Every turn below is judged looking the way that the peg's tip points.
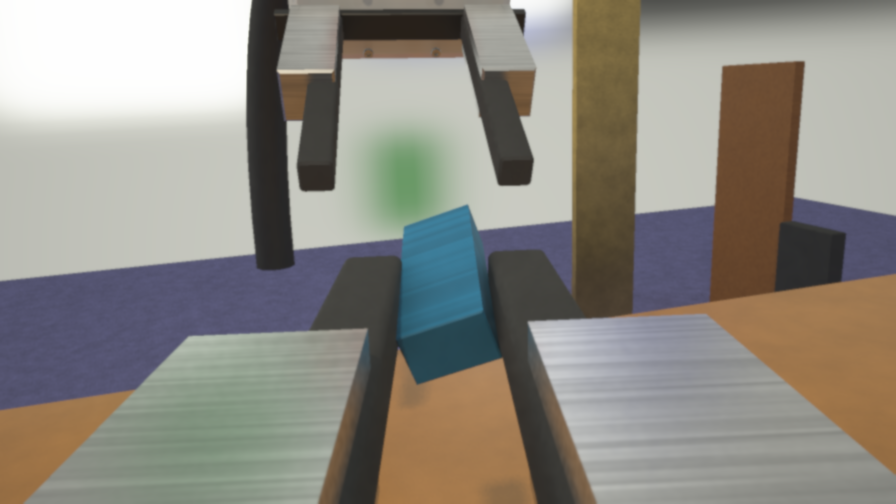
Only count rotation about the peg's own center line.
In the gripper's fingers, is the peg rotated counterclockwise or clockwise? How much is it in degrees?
18 degrees counterclockwise
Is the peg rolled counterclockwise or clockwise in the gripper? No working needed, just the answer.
Counterclockwise
